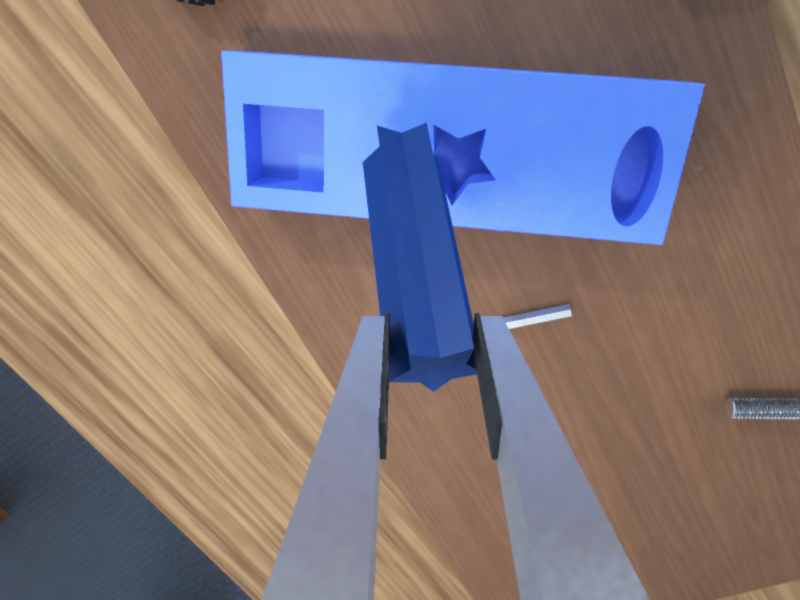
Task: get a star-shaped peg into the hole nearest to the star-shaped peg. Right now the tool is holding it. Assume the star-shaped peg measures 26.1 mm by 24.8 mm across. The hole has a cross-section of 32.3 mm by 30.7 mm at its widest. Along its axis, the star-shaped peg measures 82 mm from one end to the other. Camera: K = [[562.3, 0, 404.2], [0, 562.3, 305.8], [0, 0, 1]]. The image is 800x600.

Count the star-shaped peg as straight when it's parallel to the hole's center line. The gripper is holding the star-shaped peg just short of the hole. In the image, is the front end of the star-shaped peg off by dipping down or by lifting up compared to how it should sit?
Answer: up
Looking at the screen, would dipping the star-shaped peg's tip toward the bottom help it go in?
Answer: Yes
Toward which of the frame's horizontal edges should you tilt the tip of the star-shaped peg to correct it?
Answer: Toward the bottom edge
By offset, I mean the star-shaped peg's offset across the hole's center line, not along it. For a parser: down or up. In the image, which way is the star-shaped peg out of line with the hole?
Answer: up
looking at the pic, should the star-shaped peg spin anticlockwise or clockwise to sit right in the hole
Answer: clockwise
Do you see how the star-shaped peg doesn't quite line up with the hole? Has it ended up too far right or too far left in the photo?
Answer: It's ended up too far left.
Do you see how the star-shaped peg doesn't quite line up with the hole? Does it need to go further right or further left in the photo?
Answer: It needs to go further right.
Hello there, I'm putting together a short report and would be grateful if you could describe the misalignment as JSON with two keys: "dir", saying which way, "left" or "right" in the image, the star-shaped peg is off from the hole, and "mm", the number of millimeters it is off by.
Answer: {"dir": "left", "mm": 18}
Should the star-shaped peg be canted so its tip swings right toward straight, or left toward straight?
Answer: Right
